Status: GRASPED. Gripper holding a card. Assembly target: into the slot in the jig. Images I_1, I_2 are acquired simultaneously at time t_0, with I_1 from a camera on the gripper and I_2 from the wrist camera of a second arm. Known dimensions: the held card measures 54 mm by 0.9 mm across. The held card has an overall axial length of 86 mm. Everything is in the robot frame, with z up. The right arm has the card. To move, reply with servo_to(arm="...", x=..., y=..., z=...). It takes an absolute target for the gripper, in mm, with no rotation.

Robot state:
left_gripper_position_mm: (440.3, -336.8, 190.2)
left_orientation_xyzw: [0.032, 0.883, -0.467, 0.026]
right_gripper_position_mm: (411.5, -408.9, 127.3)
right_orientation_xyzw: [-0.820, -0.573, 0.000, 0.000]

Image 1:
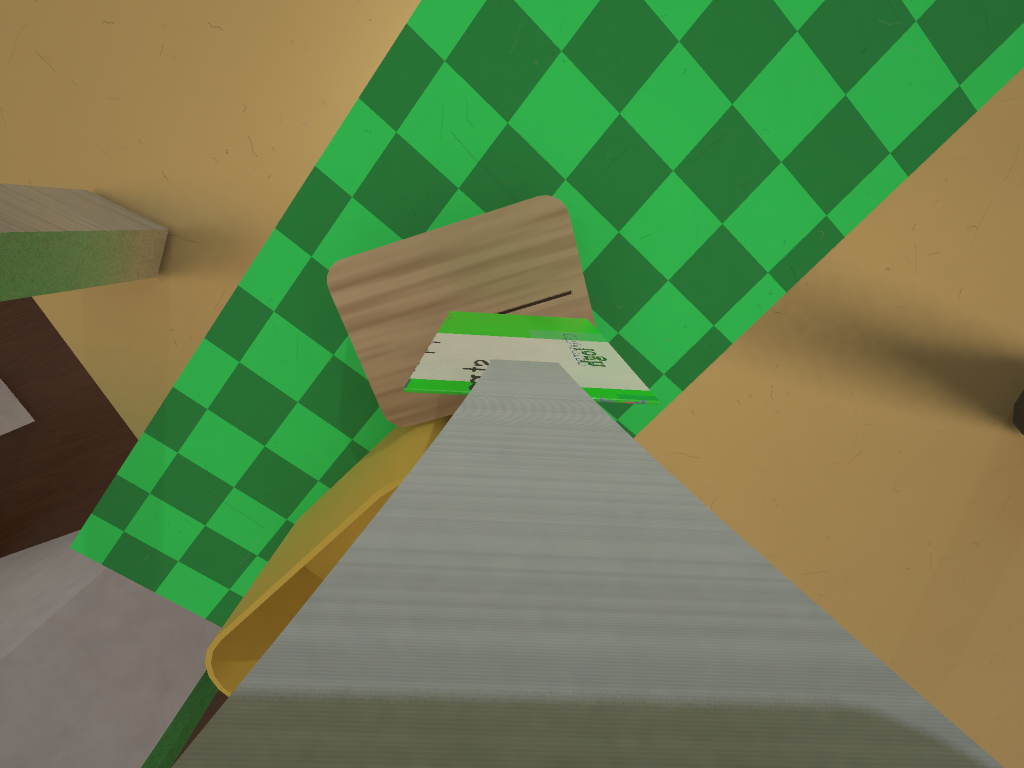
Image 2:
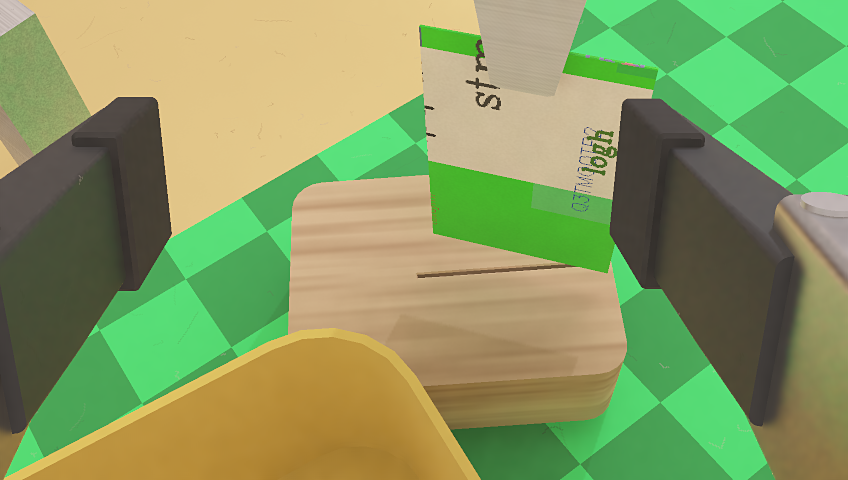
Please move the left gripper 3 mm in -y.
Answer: servo_to(arm="left", x=440.3, y=-339.8, z=190.2)
